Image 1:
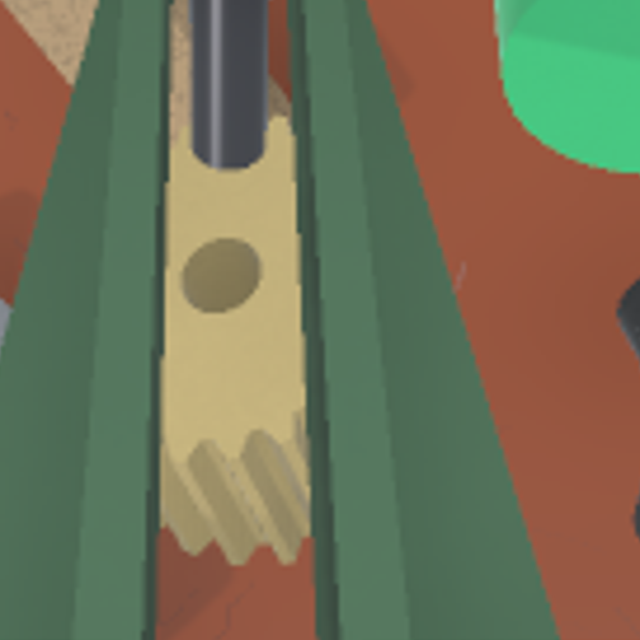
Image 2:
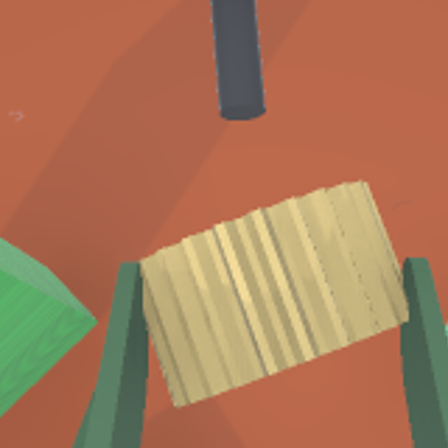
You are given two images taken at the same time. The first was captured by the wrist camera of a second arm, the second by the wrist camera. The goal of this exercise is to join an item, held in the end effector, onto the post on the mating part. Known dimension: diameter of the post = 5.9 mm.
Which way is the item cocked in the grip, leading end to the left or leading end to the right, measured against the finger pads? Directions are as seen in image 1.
left

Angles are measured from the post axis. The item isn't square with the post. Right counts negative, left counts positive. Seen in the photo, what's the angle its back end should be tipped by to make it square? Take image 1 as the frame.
15°

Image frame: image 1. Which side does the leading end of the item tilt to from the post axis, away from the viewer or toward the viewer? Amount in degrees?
toward, 9°

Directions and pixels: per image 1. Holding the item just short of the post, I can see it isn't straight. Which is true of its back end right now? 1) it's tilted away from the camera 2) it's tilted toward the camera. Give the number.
1

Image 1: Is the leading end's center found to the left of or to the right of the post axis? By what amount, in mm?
left, 0.6 mm
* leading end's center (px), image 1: [221, 275]
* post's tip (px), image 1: [228, 142]
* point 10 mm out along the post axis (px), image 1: [228, 232]
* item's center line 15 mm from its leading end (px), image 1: [266, 369]
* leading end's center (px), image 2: [248, 227]
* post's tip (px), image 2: [242, 112]
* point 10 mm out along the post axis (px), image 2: [249, 187]
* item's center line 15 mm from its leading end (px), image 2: [290, 343]
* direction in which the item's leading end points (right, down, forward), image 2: [-0.35, -0.92, 0.16]
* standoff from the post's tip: 15.1 mm
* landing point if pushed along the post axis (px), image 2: [238, 113]
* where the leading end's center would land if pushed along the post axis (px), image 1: [221, 140]

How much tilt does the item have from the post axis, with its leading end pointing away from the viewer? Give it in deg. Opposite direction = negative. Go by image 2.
-9

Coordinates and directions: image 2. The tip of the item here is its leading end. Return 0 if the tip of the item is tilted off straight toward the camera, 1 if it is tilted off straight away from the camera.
0
